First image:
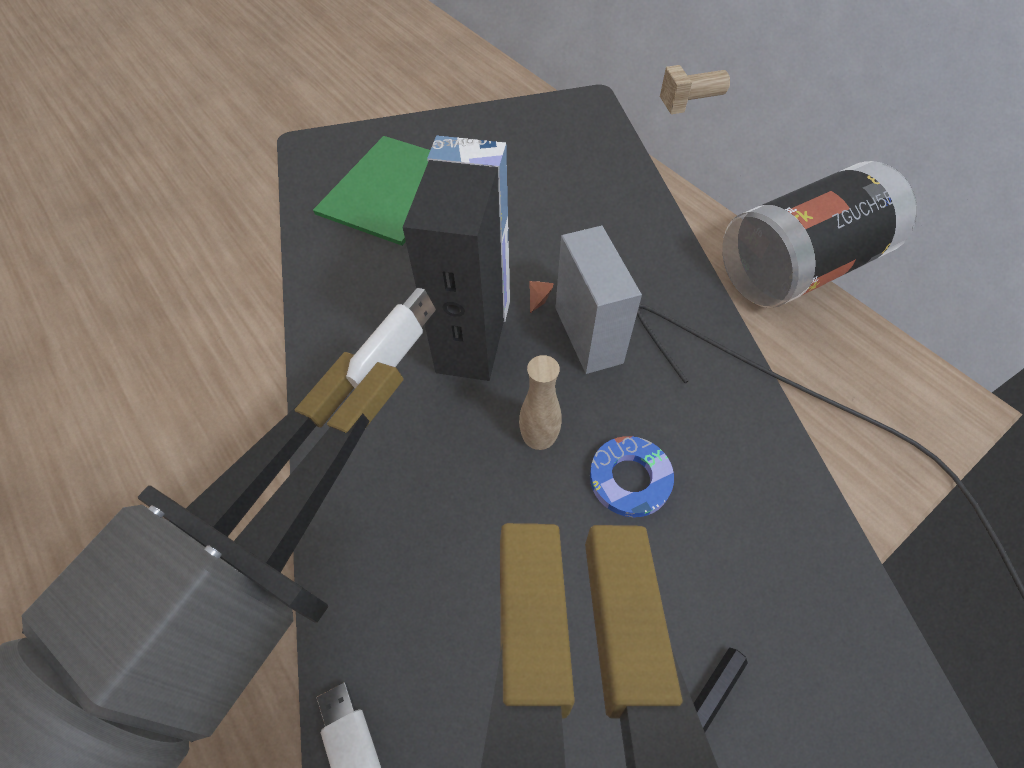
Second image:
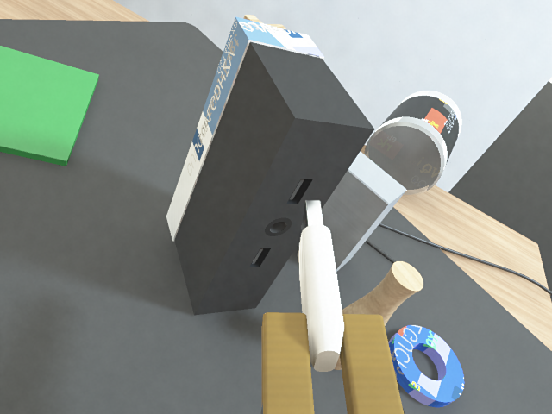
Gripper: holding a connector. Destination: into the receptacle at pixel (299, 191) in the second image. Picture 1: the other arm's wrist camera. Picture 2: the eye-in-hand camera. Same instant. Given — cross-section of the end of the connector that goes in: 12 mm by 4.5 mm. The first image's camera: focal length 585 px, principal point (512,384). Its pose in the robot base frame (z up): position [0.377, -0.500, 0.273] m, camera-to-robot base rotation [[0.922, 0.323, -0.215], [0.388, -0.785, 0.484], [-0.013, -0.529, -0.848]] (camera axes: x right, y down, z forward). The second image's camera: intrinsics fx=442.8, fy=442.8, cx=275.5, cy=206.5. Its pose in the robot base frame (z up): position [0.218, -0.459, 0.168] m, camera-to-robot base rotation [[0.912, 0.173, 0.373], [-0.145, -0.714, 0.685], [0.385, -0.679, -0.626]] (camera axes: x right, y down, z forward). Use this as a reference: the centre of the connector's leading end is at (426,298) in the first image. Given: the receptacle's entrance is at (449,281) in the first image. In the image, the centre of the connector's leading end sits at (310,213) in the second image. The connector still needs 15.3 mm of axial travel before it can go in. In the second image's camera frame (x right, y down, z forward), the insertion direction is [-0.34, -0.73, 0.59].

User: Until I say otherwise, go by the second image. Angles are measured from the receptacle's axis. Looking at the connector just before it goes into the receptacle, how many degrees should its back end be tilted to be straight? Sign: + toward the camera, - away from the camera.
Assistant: -13°
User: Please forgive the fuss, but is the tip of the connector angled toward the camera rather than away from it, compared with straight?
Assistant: No
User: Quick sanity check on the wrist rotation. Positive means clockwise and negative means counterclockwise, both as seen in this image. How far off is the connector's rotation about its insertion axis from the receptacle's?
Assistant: -19°
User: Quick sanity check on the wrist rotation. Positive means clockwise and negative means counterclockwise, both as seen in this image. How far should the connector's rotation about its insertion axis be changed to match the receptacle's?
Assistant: 19°
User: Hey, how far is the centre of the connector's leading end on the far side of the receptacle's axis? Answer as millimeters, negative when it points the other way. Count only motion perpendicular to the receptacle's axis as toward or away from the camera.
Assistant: -8
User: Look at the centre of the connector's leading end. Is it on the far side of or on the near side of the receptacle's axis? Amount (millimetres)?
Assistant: 8 mm to the near side
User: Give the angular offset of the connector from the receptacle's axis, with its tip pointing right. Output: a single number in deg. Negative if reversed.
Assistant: 15
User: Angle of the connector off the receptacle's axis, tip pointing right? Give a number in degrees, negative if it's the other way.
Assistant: 15
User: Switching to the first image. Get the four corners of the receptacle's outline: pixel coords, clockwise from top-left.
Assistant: (442,271), (453,272), (456,292), (445,290)
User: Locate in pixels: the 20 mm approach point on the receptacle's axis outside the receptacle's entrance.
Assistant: (438,317)
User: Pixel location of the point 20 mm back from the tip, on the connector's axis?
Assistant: (399,332)
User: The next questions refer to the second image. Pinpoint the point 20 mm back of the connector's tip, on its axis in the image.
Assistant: (315,264)
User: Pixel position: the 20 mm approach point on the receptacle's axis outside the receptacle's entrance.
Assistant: (322,236)
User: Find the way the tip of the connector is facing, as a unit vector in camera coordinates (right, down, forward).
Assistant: [-0.02, -0.70, 0.71]
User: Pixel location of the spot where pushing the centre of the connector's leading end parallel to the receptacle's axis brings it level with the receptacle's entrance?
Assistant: (292,179)
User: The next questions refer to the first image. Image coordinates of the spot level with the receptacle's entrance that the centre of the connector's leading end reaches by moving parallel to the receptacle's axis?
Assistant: (435,271)
